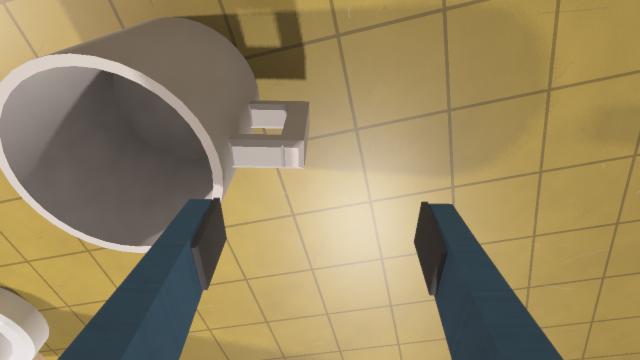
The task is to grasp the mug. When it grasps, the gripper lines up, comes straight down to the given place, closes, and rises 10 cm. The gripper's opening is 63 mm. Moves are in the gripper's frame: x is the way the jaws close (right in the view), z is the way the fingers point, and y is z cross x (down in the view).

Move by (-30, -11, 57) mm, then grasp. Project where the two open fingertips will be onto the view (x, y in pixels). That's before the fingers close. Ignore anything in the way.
(186, 118) and (326, 120)

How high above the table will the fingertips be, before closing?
34 mm

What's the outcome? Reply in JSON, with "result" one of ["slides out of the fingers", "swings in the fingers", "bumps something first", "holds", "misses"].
{"result": "holds"}

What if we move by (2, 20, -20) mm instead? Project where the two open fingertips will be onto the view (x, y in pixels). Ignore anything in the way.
(222, 310) and (427, 315)

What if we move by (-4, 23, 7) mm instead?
(227, 254) and (393, 258)
